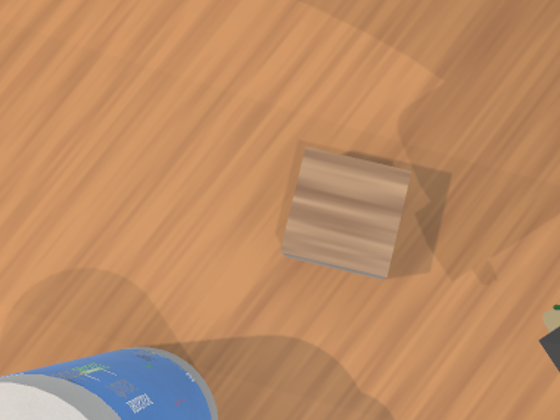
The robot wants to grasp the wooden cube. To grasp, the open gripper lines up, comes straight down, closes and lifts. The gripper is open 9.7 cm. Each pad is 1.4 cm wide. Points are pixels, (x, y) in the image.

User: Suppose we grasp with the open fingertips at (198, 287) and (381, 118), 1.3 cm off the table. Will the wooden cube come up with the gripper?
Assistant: No.
